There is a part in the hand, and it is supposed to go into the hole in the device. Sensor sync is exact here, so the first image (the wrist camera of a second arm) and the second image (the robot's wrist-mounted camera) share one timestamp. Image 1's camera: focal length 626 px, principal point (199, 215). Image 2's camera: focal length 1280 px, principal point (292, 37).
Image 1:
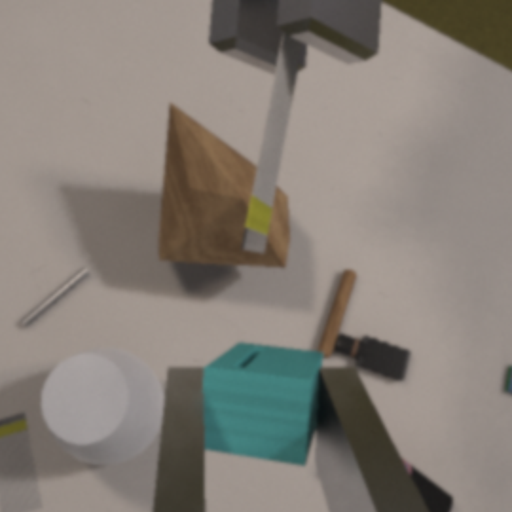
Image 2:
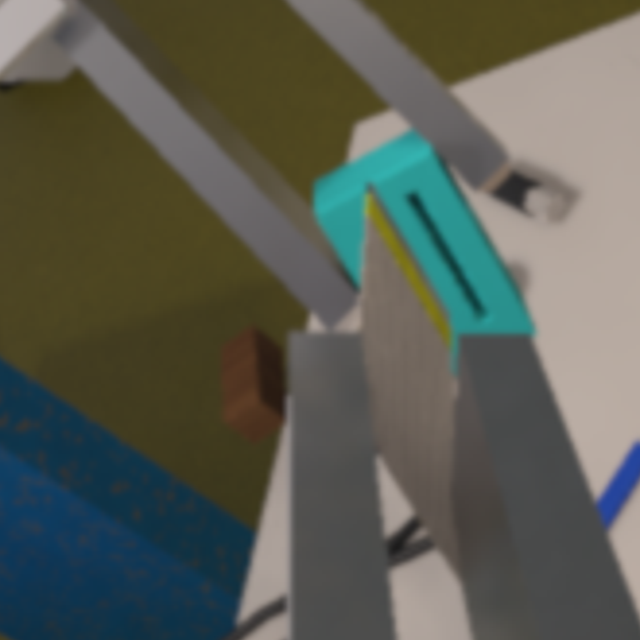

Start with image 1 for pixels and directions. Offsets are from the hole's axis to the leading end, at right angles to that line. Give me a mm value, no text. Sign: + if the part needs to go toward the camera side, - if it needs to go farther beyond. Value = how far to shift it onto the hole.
-13.9
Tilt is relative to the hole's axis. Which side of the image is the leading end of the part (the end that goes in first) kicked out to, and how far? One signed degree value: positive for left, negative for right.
7°
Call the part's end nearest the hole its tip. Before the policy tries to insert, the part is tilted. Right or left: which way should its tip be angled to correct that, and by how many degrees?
Right, 7 degrees
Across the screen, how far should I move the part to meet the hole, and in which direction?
0.8 mm to the right
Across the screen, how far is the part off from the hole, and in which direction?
0.8 mm to the left
